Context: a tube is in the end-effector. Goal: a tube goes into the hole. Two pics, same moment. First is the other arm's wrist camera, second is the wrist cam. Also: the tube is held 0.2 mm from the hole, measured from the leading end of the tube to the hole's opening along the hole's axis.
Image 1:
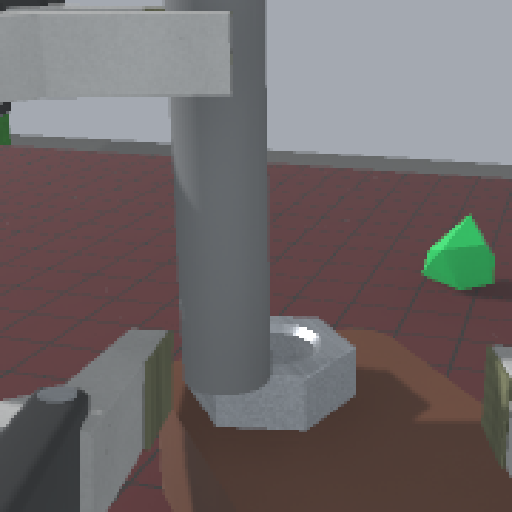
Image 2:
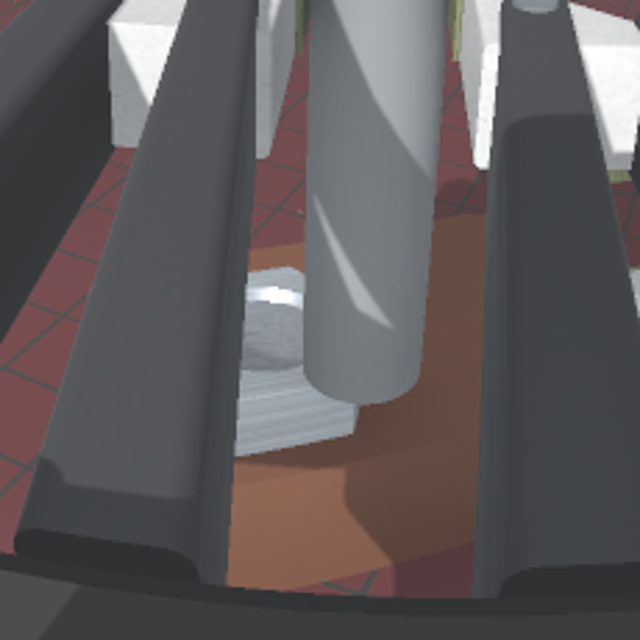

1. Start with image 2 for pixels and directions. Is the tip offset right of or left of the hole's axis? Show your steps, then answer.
Tip at [361, 366], hole at [264, 327]
Gap along the axis ≈ 0.2 mm
Pushed straight in, it lands at [361, 367]
Its miss has a component of 98.2 px right
Scale that way ≈ 6.11 px/mm
Offset = 98.2 / 6.11 = 16.1 mm
So: right
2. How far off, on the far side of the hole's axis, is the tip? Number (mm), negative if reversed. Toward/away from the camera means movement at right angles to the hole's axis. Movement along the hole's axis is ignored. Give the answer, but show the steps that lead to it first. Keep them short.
Image 2: tip at [361, 366], hole at [264, 327]
Image 1: tip at [227, 375], hole at [270, 343]
Let g be the gap along the axis, d the offset away from image 2's camera, and s the offset to the right in image 2
s ≈ 16.1 mm
In image 2 it looks -6.6 mm out along the axis: 0.79 g + 0.62 d - 0.03 s = -6.6
In image 1 it looks -9.4 mm across the axis (right is positive): 1.0 d + 0.04 s = -9.4
Solving: g = 0.1 mm, d = -10.0 mm
So: -10.0
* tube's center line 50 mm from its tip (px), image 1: [219, 144]
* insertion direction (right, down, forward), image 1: [0.00, 0.95, 0.32]
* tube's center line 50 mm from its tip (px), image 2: [375, 93]
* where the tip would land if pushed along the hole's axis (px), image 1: [227, 375]
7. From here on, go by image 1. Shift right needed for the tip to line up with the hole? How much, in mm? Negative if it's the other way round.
9.8
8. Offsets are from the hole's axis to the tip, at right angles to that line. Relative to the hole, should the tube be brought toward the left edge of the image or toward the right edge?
It should be brought toward the right edge.
